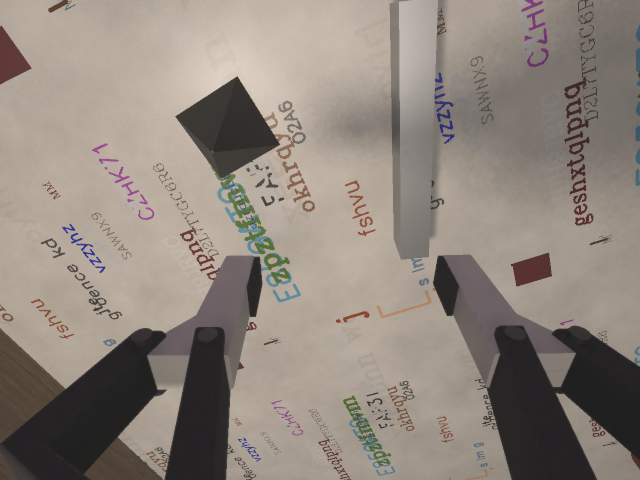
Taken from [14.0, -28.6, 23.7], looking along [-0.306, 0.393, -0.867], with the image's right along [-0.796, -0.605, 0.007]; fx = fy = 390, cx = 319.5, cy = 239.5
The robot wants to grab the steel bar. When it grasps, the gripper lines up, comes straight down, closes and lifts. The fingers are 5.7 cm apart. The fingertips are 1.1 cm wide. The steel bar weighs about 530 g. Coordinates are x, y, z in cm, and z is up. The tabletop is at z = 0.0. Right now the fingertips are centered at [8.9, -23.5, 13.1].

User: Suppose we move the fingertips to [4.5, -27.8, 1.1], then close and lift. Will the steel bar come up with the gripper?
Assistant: Yes
